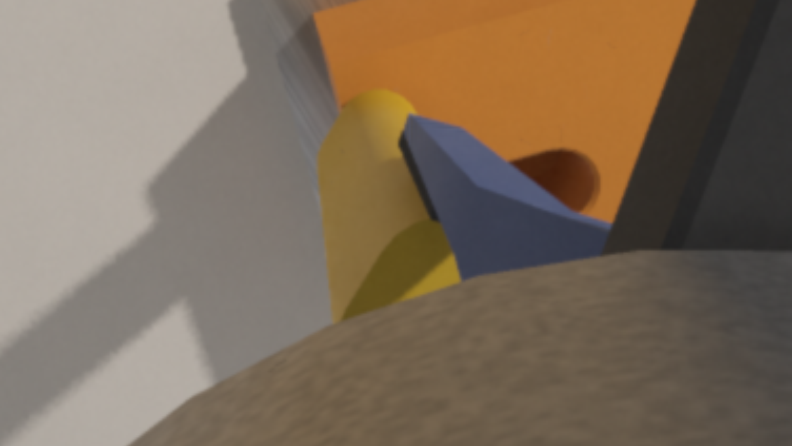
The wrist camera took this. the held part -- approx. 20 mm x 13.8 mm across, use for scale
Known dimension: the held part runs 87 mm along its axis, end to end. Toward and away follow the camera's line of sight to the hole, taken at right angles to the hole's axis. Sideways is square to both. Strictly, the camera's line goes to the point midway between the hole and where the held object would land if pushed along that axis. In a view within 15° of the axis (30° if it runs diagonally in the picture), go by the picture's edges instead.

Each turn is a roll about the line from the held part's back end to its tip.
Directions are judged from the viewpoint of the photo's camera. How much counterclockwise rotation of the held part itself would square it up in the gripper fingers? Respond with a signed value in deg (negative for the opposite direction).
14.6
